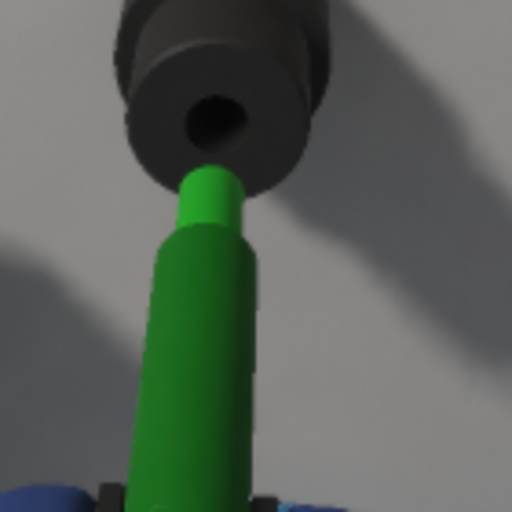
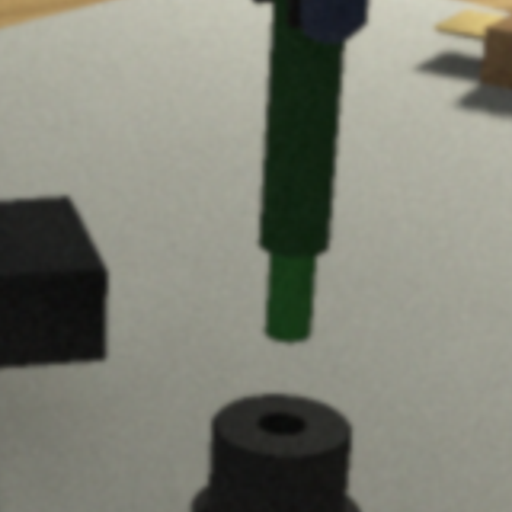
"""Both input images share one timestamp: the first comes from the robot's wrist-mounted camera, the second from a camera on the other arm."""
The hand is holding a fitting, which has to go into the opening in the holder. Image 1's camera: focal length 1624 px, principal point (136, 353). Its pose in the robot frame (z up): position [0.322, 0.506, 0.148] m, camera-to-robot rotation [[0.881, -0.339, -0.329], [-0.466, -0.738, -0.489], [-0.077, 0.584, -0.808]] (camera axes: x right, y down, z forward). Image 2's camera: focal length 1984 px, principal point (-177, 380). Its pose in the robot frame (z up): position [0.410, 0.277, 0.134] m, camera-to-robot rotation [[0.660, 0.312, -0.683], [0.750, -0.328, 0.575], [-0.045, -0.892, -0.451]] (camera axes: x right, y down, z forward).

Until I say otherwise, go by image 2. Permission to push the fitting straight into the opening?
Yes. It's lined up and straight, so push it straight in.
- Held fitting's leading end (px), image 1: (211, 193)
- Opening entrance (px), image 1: (217, 125)
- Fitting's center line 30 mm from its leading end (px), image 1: (194, 422)
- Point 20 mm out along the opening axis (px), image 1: (207, 247)
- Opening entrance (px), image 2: (281, 424)
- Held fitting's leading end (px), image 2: (287, 333)
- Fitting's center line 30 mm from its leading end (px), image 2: (304, 81)
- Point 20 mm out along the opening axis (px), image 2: (292, 266)
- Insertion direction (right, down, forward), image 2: [0.04, 0.89, 0.45]
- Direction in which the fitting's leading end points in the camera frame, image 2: [0.04, 0.89, 0.45]
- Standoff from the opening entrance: 1.2 cm
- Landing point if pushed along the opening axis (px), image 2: (281, 424)
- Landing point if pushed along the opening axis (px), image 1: (217, 125)
